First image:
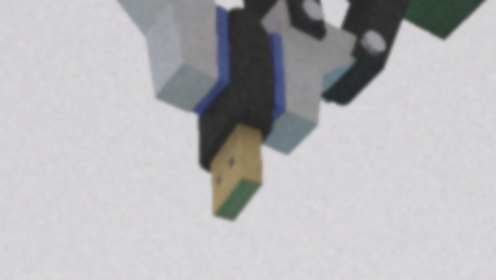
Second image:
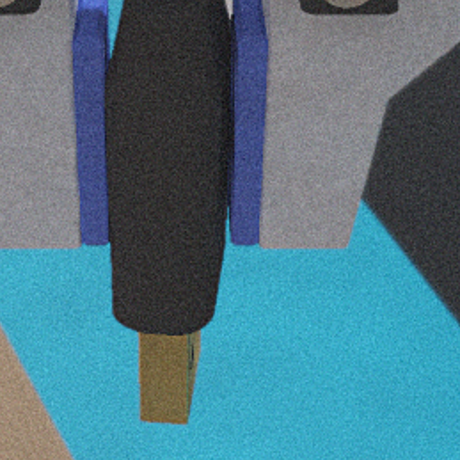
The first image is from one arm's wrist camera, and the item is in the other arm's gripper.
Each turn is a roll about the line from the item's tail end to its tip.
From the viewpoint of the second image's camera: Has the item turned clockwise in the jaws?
Yes

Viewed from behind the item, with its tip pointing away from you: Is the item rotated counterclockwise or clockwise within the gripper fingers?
Clockwise

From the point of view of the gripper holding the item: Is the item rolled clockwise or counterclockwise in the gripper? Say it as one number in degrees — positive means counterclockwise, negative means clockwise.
-6.8
